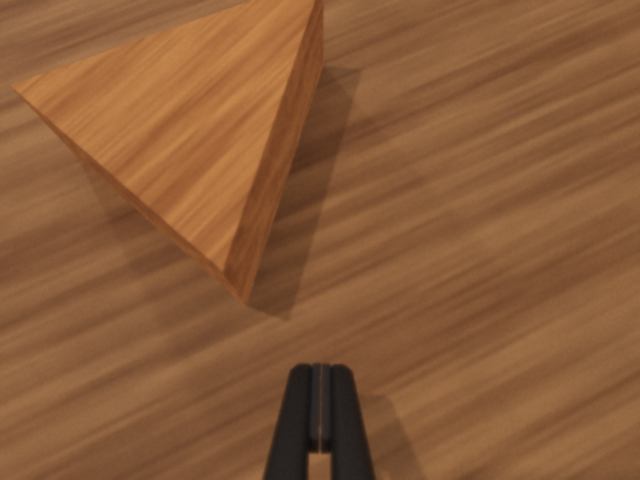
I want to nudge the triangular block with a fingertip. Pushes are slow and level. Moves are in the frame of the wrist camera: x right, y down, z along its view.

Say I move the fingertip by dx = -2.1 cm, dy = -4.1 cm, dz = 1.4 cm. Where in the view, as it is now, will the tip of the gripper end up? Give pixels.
[223, 168]

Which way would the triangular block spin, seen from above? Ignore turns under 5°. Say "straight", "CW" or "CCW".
CW
